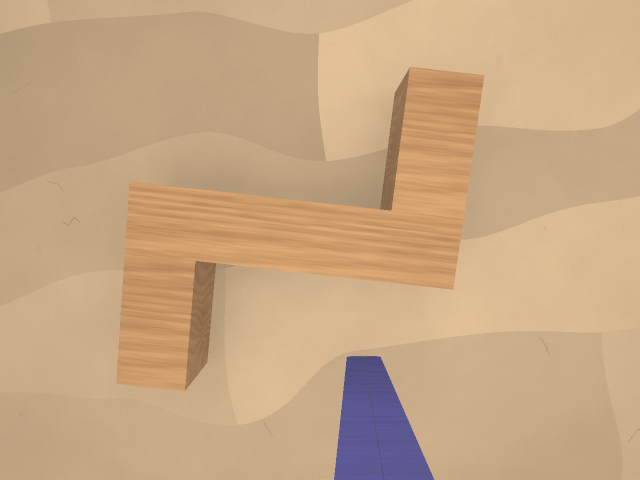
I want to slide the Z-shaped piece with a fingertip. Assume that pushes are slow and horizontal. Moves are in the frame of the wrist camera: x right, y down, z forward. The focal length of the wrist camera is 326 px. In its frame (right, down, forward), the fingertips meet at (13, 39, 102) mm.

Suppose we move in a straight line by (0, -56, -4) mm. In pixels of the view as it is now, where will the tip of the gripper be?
(363, 183)

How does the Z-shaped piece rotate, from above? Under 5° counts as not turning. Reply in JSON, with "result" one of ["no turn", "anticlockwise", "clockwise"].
{"result": "anticlockwise"}

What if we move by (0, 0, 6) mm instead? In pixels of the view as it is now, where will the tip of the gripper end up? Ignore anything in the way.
(360, 355)

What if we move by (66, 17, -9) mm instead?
(597, 435)

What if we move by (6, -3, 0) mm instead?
(382, 352)

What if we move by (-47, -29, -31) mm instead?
(167, 282)
